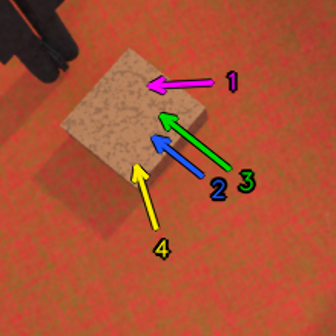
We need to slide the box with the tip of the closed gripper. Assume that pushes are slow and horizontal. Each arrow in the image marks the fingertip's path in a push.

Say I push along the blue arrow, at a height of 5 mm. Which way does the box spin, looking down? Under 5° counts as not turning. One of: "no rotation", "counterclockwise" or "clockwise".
no rotation
